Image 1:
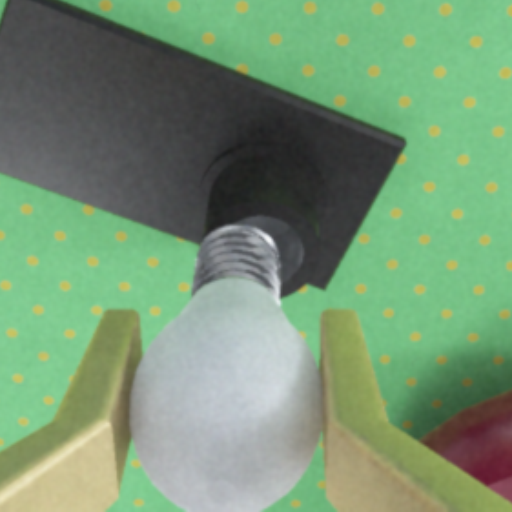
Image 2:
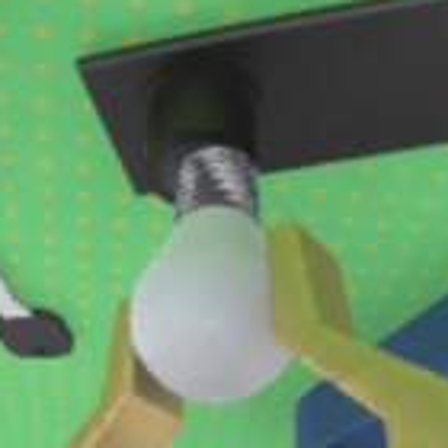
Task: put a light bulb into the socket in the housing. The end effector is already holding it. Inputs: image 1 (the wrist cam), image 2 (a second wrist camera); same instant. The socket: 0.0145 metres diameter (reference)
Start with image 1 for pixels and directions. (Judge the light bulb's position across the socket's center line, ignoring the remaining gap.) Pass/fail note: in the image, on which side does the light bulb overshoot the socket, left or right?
Left
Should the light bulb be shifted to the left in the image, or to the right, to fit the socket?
It should be shifted to the right.
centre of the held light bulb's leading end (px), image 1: (238, 257)
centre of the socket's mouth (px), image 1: (260, 252)
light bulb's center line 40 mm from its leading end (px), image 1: (222, 476)
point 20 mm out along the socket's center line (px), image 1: (257, 339)
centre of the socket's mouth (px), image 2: (199, 172)
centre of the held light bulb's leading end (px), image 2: (218, 174)
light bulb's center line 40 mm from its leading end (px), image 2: (214, 379)
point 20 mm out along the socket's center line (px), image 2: (196, 261)
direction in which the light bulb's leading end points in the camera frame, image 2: [0.01, -0.72, 0.69]
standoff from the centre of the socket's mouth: 2.2 mm
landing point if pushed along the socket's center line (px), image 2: (218, 165)
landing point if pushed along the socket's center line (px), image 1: (239, 248)
